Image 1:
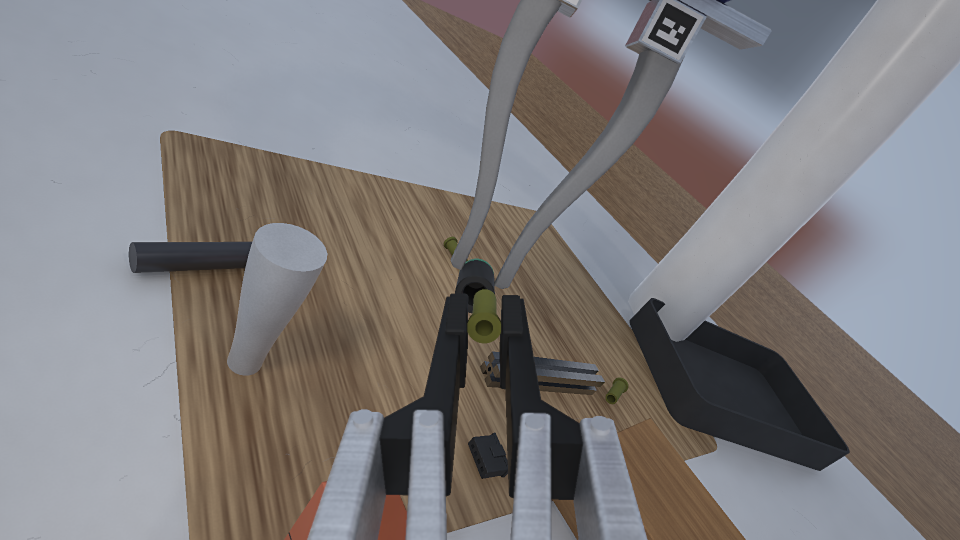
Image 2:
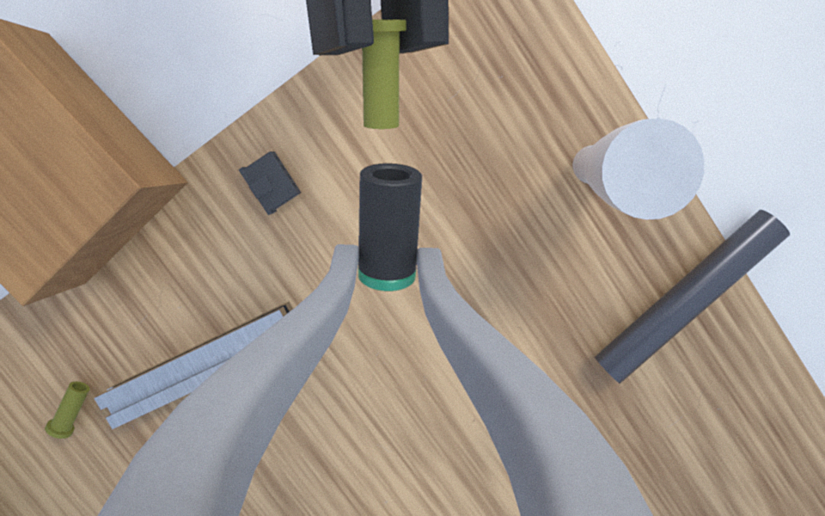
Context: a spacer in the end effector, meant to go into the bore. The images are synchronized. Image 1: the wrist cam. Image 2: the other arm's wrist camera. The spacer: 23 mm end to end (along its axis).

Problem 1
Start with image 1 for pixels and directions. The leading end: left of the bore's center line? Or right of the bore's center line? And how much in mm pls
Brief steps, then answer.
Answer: Leading end at (484, 299), bore at (474, 294)
Gap along the axis ≈ 12.9 mm
Pushed straight in, it lands at (485, 289)
Its miss has a component of 10.2 px right
Scale that way ≈ 2.54 px/mm
Offset = 10.2 / 2.54 = 4.0 mm
Final answer: Right, 4.0 mm
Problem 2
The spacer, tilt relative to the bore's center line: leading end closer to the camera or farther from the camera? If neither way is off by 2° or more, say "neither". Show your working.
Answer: If it were straight, the spacer would be seen about 18° from end-on
It's seen about 23° from end-on
Its tail end leans 23 - 18 = 5° farther from the camera, so its leading end points closer to the camera
Final answer: Closer
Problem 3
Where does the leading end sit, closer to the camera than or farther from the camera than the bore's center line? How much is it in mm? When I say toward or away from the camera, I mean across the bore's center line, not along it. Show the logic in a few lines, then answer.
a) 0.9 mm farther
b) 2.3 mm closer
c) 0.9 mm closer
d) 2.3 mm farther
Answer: Image 1: leading end at (484, 299), bore at (474, 294)
Image 2: leading end at (381, 125), bore at (391, 173)
Let g be the gap along the axis, d the offset away from image 1's camera, and s the offset to the right in image 1
s ≈ 4.0 mm
In image 1 it looks 1.4 mm out along the axis: 0.29 g + 0.96 d - 0.03 s = 1.4
In image 2 it looks 10.9 mm out along the axis: 0.94 g + 0.32 d - 0.13 s = 10.9
Solving: g = 12.9 mm, d = -2.3 mm
Final answer: b
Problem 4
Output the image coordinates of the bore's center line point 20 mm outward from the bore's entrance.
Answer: (473, 311)
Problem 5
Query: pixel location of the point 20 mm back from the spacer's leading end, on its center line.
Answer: (484, 323)
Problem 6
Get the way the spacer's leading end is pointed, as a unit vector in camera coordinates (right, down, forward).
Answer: [0.01, -0.35, 0.94]
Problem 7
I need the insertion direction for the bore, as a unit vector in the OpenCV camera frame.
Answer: [0.01, -0.25, 0.97]
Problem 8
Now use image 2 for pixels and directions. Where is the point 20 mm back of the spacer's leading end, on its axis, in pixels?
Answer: (380, 35)
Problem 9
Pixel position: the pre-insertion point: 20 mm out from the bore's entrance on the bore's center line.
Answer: (394, 92)
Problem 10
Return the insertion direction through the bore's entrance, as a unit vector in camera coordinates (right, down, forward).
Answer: [-0.05, 0.88, 0.47]
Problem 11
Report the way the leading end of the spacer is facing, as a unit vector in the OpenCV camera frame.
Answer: [-0.01, 0.92, 0.39]
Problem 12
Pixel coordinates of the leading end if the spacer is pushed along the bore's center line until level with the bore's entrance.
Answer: (379, 177)
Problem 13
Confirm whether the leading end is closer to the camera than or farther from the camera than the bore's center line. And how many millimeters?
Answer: Closer, 3.6 mm
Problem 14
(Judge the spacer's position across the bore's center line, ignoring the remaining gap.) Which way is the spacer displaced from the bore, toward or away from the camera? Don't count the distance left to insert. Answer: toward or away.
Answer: toward
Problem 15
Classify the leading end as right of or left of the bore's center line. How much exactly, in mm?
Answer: Left, 2.8 mm
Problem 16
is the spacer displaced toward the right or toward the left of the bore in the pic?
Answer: toward the left
